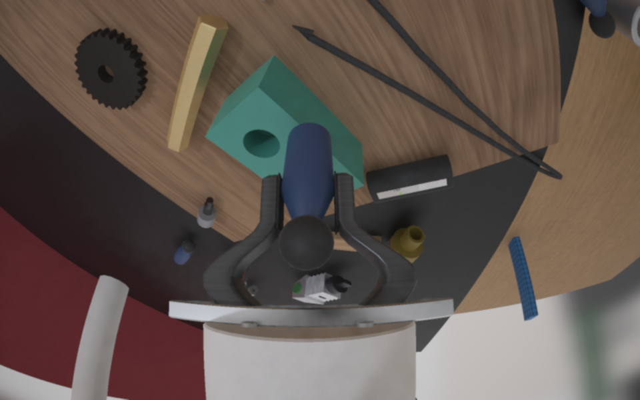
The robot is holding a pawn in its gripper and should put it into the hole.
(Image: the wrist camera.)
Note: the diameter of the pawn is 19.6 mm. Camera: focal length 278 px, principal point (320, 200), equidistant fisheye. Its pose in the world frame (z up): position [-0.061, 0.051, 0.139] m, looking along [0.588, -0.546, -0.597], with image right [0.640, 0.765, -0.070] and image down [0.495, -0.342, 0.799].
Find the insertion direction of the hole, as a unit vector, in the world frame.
[0.00, 0.00, -1.00]

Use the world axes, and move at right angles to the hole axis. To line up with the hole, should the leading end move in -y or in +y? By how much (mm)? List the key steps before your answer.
Move right ≈ -22.1 mm, along [0.82, 0.57, 0.00]
Move away from the camera ≈ 18.3 mm, along [0.57, -0.82, 0.00]
y: -22.1 × 0.57 + 18.3 × -0.82 = -27.6 mm
=> -y, 27.6 mm

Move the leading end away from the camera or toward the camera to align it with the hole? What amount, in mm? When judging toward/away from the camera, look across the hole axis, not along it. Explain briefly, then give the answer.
Leading end at (309, 140), hole at (261, 144)
Gap along the axis ≈ 9.1 mm
Pushed straight in, it lands at (311, 127)
Its miss has a component of 27.7 px toward the camera
Scale that way ≈ 1.51 px/mm
Offset = 27.7 / 1.51 = 18.3 mm
=> Away, 18.3 mm

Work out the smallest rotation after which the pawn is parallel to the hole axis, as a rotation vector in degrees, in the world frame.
[7, 1, 0]

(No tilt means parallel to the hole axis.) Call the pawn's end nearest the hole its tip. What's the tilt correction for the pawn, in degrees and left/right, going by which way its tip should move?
3° right

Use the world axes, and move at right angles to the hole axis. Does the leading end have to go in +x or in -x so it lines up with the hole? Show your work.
Move right ≈ -22.1 mm, along [0.82, 0.57, 0.00]
Move away from the camera ≈ 18.3 mm, along [0.57, -0.82, 0.00]
x: -22.1 × 0.82 + 18.3 × 0.57 = -7.7 mm
=> -x

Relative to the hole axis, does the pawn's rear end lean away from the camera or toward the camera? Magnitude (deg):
Toward, 6°

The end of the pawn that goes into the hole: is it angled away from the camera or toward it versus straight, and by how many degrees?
Away from the camera, 6°
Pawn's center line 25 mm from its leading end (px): (308, 178)
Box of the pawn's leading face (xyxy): [289, 122, 330, 156]
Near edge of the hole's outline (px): (263, 130)
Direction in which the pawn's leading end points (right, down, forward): [-0.01, -0.74, 0.67]
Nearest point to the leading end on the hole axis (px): (257, 156)
